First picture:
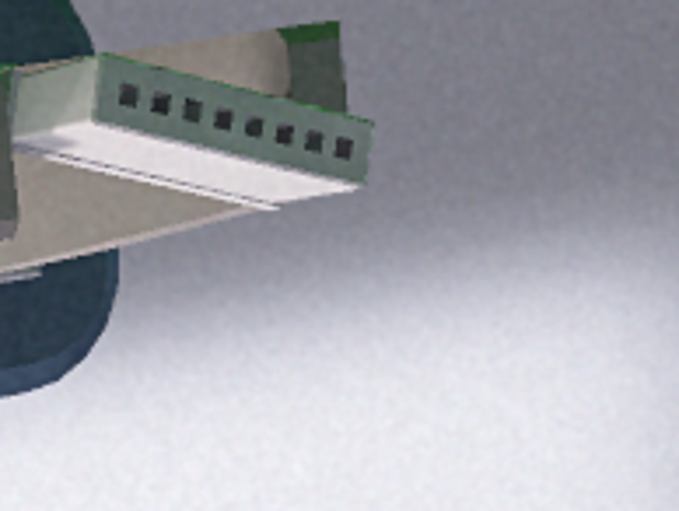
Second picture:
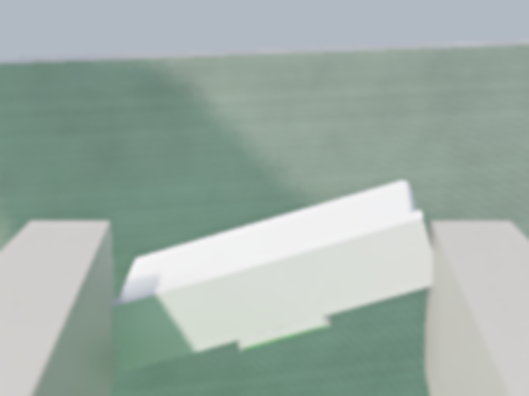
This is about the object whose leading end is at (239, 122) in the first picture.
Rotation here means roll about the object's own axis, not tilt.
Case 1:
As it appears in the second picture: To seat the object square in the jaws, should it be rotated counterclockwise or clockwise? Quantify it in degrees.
18° clockwise
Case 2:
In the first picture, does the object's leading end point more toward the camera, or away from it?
toward
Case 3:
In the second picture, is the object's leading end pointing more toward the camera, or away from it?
away
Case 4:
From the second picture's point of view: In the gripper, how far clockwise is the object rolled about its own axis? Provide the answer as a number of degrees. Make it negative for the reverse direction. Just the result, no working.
-18
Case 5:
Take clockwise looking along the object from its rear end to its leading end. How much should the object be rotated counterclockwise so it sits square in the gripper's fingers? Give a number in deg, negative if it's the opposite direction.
-18
